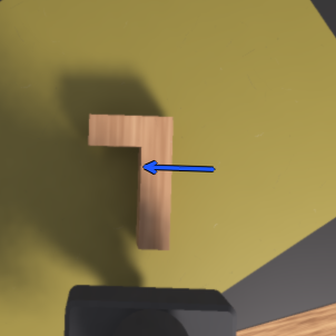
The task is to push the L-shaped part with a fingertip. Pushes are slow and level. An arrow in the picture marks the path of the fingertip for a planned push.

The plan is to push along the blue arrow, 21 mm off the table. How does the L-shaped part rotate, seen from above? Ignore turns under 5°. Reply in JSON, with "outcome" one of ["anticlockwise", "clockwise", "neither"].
{"outcome": "neither"}
